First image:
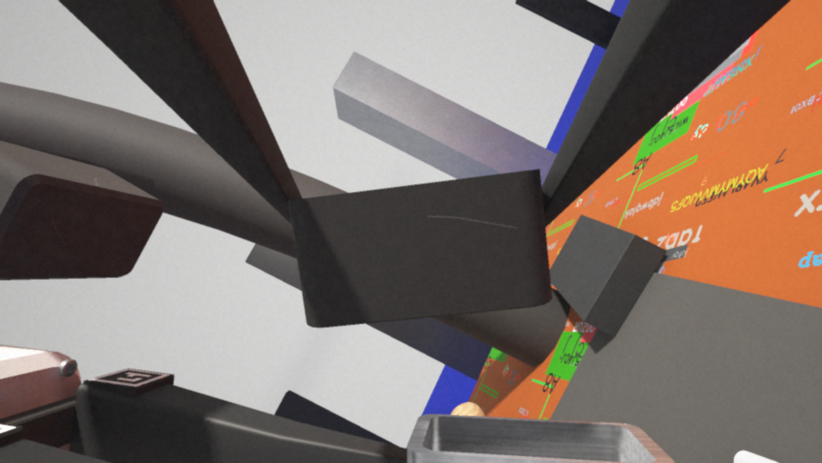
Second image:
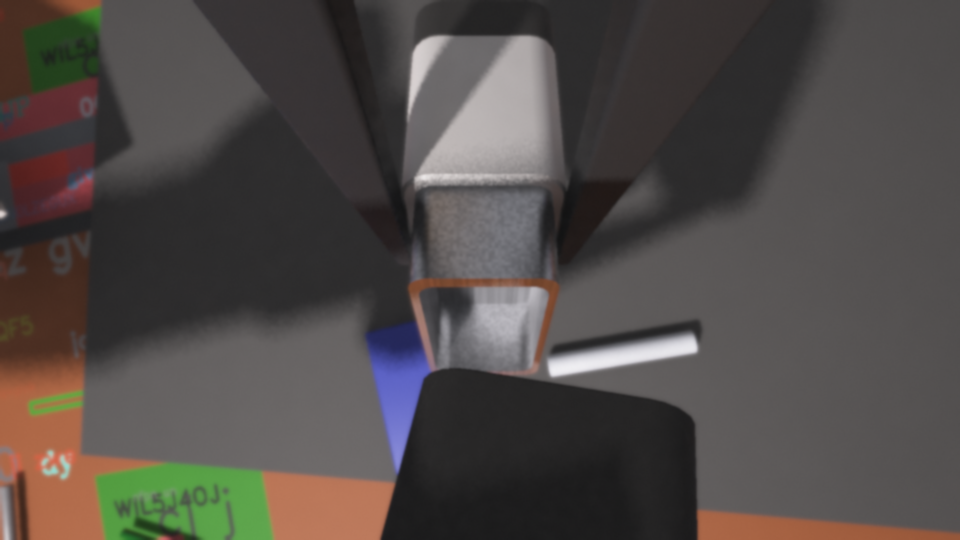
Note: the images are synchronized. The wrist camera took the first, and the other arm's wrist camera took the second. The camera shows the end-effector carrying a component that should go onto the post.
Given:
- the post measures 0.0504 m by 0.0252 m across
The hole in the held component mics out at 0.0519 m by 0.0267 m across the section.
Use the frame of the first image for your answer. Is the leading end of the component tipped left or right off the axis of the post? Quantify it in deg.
Right, 6°

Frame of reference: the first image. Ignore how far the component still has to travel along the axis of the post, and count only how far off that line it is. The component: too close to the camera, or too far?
Too far

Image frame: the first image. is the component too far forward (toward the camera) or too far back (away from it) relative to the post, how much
too far back, 8.4 mm

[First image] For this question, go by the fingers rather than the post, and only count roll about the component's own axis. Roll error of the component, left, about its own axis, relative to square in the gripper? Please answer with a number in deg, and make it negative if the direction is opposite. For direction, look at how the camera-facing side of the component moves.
4

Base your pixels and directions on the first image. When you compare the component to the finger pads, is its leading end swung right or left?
Right

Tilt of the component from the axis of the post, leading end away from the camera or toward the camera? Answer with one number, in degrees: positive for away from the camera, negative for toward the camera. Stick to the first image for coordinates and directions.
11

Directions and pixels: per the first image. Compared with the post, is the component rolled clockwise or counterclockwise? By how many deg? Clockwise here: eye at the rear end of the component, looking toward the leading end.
Counterclockwise, 2°

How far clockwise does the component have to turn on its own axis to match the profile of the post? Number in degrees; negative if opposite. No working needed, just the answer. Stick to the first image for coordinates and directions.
2
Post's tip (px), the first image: [530, 436]
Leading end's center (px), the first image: [429, 300]
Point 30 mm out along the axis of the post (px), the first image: [529, 294]
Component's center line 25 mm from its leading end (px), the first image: [416, 197]
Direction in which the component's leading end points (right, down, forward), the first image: [0.12, 0.99, 0.10]
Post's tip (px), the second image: [483, 336]
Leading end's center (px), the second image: [543, 461]
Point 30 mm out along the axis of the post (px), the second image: [483, 497]
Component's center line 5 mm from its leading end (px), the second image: [538, 497]
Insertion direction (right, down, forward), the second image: [0.00, -0.88, 0.47]
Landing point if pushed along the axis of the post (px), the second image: [534, 285]
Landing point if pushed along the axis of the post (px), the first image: [428, 419]

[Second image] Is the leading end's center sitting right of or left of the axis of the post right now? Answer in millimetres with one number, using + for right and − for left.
9.3
